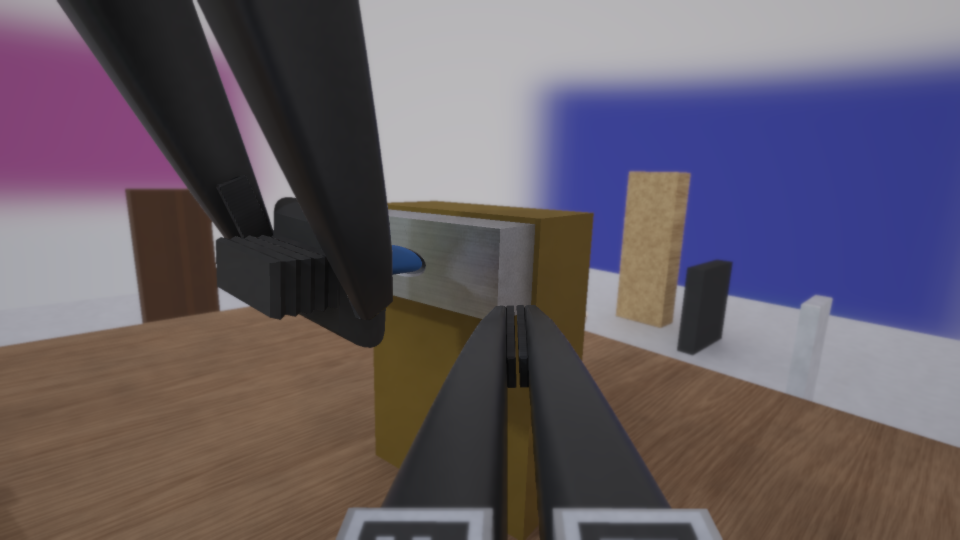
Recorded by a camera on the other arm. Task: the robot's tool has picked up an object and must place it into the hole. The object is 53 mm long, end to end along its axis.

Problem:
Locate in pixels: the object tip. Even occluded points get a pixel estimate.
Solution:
[399, 257]
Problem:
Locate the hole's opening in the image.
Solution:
[401, 261]
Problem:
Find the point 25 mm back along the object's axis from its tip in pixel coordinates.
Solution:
[336, 265]
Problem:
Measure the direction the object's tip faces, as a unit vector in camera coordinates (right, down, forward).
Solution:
[0.64, -0.11, 0.76]
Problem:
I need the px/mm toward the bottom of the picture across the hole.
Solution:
2.4
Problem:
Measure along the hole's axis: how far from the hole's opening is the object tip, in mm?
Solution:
19.2 mm
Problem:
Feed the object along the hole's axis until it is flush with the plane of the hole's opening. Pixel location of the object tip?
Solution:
[437, 251]
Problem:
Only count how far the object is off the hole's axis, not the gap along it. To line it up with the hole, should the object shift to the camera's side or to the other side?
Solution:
the other side
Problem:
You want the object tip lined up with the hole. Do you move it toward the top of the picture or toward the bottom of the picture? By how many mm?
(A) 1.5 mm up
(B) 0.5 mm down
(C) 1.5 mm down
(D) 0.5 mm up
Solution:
C
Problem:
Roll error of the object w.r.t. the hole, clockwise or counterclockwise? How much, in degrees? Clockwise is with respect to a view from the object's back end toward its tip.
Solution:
Clockwise, 3.4°
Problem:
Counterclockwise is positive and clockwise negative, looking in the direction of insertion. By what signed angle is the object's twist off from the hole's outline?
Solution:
-3.4°
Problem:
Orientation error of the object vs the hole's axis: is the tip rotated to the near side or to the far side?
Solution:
Near side
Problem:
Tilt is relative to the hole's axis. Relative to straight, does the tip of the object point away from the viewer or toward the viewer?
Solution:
toward
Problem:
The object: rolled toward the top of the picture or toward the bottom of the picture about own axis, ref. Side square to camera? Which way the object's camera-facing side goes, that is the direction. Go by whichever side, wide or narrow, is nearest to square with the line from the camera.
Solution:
Down
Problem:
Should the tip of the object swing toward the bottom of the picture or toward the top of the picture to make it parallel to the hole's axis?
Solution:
Up
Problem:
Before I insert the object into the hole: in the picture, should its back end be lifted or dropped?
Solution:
Dropped
